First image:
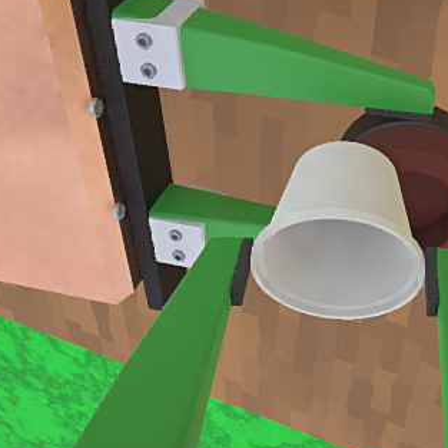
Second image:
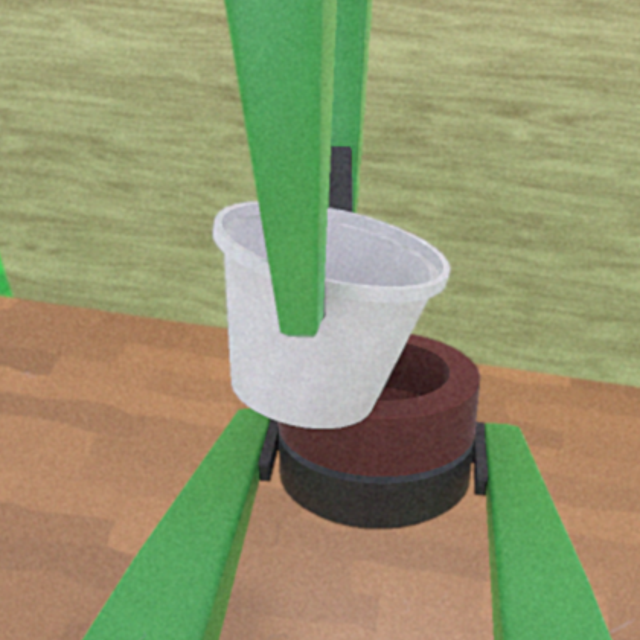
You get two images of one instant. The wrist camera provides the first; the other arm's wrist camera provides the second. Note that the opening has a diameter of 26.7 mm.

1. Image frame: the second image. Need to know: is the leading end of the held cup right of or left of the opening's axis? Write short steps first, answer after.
Leading end at (303, 389), opening at (379, 367)
Gap along the axis ≈ 2.4 mm
Pushed straight in, it lands at (303, 401)
Its miss has a component of 75.2 px left
Scale that way ≈ 5.55 px/mm
Offset = 75.2 / 5.55 = 13.5 mm
Answer: left
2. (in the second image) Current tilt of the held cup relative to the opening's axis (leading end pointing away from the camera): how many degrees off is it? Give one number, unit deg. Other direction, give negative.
+2
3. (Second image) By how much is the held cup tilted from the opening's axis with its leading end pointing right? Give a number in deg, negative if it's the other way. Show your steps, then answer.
Leading end at (303, 389)
20 mm back along its center line: (326, 281)
If it were straight, that would be at (303, 277)
The difference has a component of 23.4 px right
At about 6.28 px/mm, that's 23.4 / 6.28 = 3.7 mm
Its rear end leans asin(3.7 / 20) = 11° that way, so its leading end points left
Answer: -11
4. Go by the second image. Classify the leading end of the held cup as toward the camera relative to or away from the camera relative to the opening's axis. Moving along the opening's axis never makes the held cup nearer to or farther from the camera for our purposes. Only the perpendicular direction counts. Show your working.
The second image: leading end at (303, 389), opening at (379, 367)
The first image: leading end at (345, 178), opening at (407, 215)
Let g be the gap along the axis, d the offset away from the second image's camera, and s the offset to the right in the second image
s ≈ -13.6 mm
In the second image it looks -4.2 mm out along the axis: 0.9 g + 0.43 d + 0.02 s = -4.2
In the first image it looks -14.4 mm across the axis (right is positive): 1.0 d + 0.01 s = -14.4
Solving: g = 2.5 mm, d = -14.3 mm
Answer: toward
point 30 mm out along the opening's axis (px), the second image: (386, 211)
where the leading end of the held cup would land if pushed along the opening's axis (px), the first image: (346, 172)
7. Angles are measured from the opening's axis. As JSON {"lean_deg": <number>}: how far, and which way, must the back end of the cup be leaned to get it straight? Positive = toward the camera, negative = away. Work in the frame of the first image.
{"lean_deg": 11}
